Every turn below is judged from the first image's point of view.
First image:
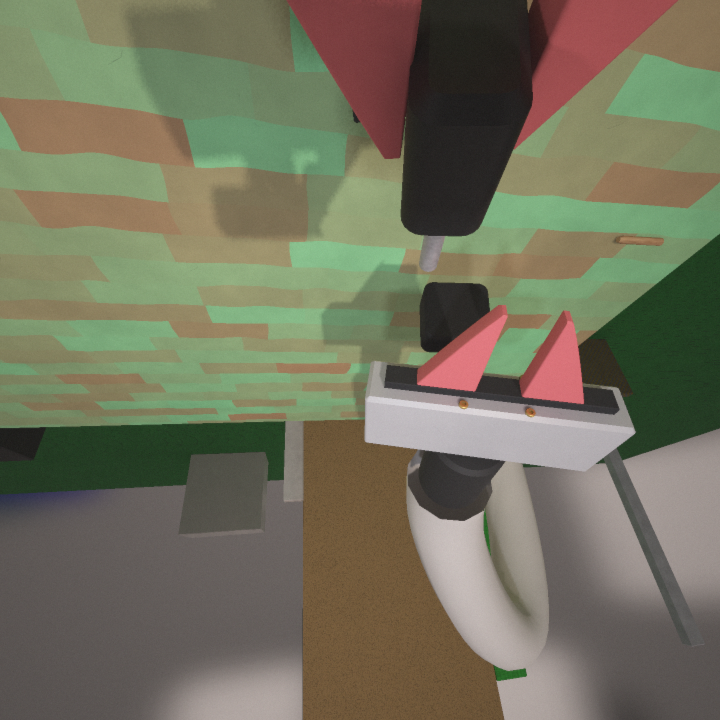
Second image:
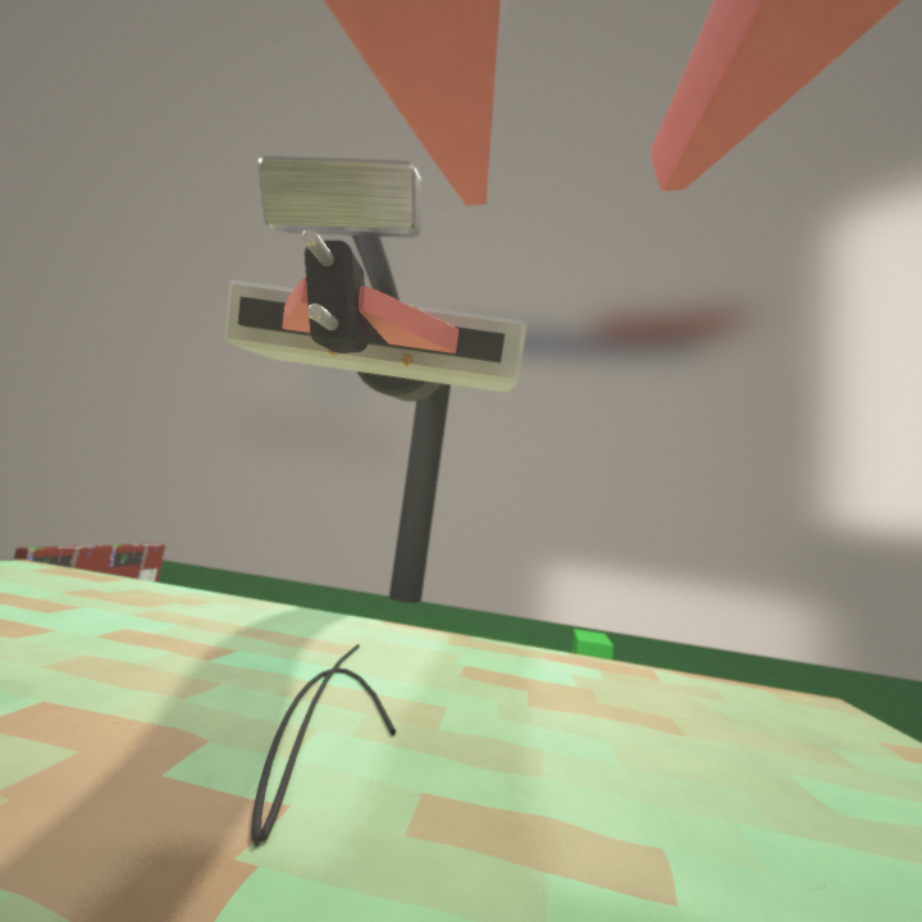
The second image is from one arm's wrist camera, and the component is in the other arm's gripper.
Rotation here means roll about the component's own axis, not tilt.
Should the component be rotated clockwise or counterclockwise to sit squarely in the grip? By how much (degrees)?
counterclockwise, 10 degrees
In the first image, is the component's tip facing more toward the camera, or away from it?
away
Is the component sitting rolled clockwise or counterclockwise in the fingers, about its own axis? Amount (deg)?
clockwise, 10 degrees
